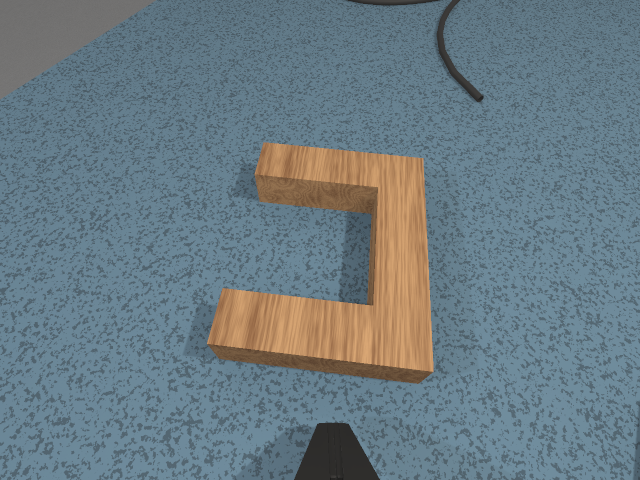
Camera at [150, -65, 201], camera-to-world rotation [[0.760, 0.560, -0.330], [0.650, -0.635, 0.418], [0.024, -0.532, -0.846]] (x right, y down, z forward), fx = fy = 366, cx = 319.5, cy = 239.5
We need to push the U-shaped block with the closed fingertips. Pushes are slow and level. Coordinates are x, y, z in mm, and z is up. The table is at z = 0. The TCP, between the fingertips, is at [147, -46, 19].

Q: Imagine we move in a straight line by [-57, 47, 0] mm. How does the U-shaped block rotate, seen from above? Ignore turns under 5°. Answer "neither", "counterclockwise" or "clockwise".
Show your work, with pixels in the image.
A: The push goes from [332, 428] to [308, 279].
In the image, it goes mostly up.
The center of mass is at [349, 250].
The push's line passes left of the center of mass.
Pushing up, left of the center of mass, turns it clockwise.
Answer: clockwise
